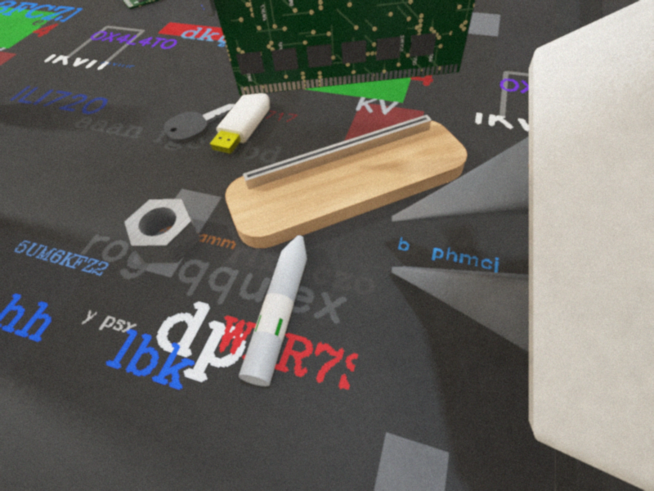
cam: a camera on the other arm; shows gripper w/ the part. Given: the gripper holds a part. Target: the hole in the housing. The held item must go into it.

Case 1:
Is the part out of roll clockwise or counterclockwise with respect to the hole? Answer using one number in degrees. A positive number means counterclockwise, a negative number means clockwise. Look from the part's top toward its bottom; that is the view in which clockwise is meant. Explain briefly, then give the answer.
Across its bottom, its midline runs from [245, 94] to [453, 72]
Matched to the hole, that would run from [249, 113] to [439, 56]
So it's rolled about 18° clockwise
Final answer: -18
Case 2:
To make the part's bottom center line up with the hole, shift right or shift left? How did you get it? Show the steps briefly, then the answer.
Bottom at [349, 83], hole at [341, 145]
Gap along the axis ≈ 29.7 mm
Pushed straight in, it lands at [349, 138]
Its miss has a component of 8.3 px right
Scale that way ≈ 2.02 px/mm
Offset = 8.3 / 2.02 = 4.1 mm
Final answer: left
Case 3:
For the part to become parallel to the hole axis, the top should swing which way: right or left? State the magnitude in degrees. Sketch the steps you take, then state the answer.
Bottom at [349, 83]
30 mm back along its center line: [348, 8]
If it were straight, that would be at [349, 8]
The difference has a component of 1.0 px left
At about 2.69 px/mm, that's 1.0 / 2.69 = 0.4 mm
Its top leans asin(0.4 / 30) = 1° that way, so its bottom points right
Final answer: right, 1°
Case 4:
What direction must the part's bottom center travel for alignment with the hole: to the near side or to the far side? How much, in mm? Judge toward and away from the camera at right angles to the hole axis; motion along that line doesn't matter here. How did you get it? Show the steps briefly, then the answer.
Bottom at [349, 83], hole at [341, 145]
Gap along the axis ≈ 29.7 mm
Pushed straight in, it lands at [349, 138]
Its miss has a component of 7.1 px to the far side
Scale that way ≈ 1.32 px/mm
Offset = 7.1 / 1.32 = 5.4 mm
Final answer: near side, 5.4 mm
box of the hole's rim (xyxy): [250, 118, 424, 176]
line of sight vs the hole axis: 50°
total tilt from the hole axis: 1°
